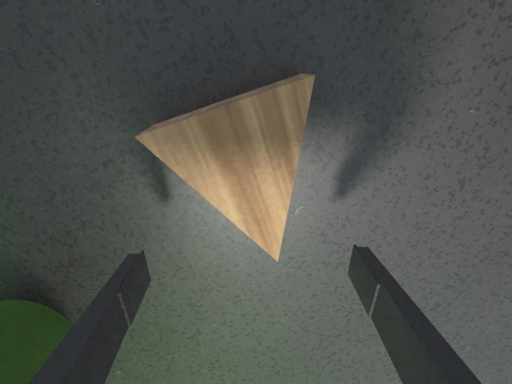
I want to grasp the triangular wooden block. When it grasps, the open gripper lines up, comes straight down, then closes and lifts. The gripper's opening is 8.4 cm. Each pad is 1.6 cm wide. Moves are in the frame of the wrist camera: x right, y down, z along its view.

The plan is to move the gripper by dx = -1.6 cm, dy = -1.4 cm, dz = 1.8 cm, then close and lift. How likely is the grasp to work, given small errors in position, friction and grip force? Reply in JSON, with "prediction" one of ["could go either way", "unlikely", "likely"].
{"prediction": "could go either way"}
